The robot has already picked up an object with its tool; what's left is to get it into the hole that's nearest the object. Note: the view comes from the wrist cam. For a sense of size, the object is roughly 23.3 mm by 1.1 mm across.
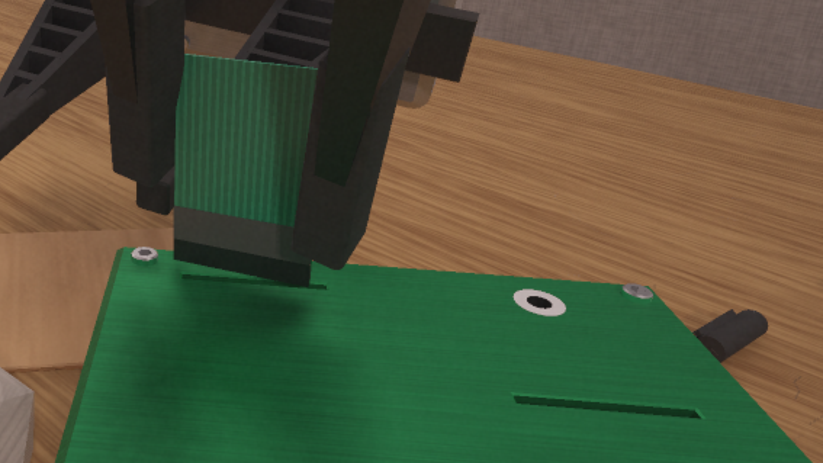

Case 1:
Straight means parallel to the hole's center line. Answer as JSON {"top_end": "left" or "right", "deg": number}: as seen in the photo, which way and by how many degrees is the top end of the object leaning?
{"top_end": "left", "deg": 2}
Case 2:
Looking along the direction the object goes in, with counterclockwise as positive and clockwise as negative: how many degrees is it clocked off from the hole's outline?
-18°
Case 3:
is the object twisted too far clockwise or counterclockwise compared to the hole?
clockwise
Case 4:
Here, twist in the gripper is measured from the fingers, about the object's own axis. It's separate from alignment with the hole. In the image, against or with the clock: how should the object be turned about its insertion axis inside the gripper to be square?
with the clock
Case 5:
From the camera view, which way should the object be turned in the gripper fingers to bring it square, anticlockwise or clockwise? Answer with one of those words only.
clockwise
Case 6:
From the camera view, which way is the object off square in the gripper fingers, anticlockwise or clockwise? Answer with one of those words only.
anticlockwise
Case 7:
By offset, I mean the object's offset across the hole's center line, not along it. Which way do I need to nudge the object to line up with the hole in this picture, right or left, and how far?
Right, 2.5 mm
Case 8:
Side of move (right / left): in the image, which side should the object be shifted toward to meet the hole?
Right
